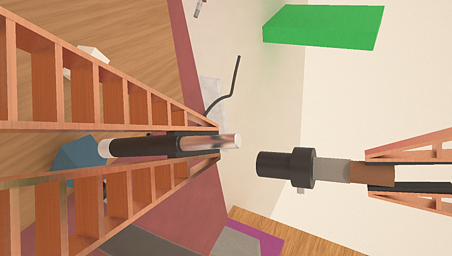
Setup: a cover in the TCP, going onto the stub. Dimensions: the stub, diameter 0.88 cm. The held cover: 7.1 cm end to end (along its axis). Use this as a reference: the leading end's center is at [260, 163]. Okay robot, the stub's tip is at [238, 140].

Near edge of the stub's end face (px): [235, 140]
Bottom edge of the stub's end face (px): [239, 147]
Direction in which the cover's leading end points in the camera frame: [-0.89, -0.02, 0.45]
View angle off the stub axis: 67°
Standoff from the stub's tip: 3.2 mm
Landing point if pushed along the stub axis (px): [255, 163]
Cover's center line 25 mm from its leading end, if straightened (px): [301, 163]
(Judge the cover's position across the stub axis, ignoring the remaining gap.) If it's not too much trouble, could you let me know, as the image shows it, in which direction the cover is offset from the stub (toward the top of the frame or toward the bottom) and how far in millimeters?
Toward the bottom of the frame, 13.9 mm
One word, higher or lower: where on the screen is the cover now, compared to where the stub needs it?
lower
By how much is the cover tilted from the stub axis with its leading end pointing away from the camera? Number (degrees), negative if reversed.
1
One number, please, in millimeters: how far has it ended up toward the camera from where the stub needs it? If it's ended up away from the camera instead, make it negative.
-24.2 mm
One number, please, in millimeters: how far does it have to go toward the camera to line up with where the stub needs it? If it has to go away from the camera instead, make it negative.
+24.2 mm
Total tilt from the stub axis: 6°
